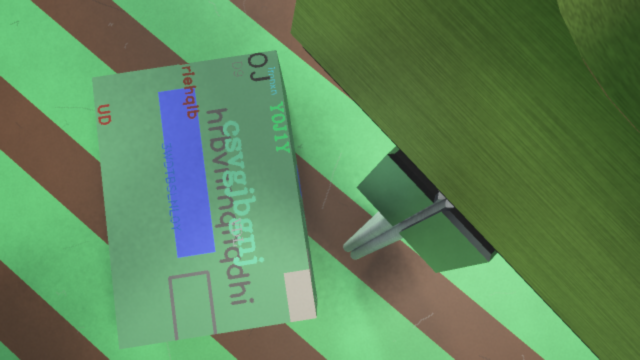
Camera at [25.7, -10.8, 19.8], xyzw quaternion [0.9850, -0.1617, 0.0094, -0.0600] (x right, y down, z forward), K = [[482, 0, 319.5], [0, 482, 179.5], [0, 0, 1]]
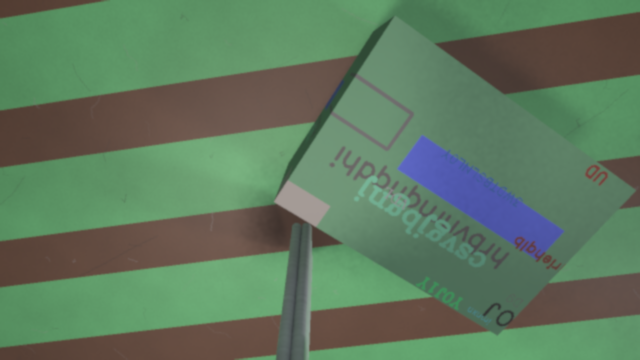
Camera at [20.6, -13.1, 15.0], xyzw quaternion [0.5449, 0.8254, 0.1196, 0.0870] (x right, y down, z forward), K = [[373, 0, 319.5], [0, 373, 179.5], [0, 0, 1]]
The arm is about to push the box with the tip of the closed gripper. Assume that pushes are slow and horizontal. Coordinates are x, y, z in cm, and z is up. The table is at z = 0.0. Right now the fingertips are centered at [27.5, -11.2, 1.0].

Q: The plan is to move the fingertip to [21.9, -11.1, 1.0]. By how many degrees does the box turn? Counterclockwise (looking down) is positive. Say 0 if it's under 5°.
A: -38

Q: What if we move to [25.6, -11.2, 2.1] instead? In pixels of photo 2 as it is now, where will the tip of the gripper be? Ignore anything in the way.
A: [320, 214]

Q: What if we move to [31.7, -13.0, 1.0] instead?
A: [229, 309]

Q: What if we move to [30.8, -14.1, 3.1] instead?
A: [196, 314]
